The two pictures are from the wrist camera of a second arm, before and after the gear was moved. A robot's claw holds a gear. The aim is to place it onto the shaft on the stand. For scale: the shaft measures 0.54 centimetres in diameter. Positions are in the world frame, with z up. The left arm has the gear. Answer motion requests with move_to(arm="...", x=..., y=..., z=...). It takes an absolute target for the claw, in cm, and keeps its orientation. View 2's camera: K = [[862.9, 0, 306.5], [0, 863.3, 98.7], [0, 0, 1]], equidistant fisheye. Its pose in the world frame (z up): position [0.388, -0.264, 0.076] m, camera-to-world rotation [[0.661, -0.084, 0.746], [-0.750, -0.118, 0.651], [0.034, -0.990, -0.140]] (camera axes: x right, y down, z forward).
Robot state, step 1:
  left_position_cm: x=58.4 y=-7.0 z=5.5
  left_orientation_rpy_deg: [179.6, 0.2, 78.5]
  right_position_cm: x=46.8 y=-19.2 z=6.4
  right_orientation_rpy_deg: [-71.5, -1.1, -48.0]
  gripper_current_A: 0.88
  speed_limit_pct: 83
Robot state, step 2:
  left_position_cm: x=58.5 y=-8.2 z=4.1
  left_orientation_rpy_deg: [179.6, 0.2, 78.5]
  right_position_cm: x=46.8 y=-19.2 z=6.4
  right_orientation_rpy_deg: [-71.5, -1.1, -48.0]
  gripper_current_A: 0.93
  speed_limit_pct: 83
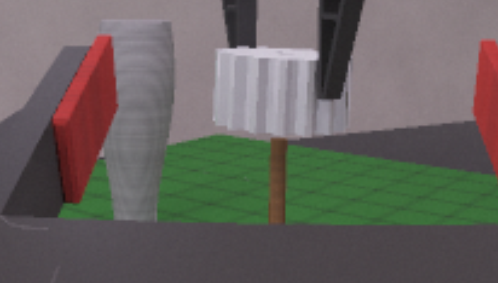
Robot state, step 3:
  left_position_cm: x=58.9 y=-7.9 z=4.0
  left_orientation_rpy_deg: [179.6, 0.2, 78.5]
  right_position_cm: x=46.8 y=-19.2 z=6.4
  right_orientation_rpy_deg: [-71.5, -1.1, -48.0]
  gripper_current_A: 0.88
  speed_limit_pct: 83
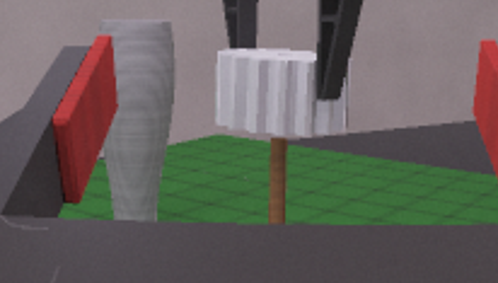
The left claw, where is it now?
x=58.9 y=-7.9 z=4.0
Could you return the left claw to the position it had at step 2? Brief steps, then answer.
Now at x=58.9 y=-7.9 z=4.0
Move by x=-0.4 y=-0.3 z=0.1
x: 58.9 - 0.4 = 58.5
y: -7.9 - 0.3 = -8.2
z: 4.0 + 0.1 = 4.1
So: move_to(arm="left", x=58.5, y=-8.2, z=4.1)
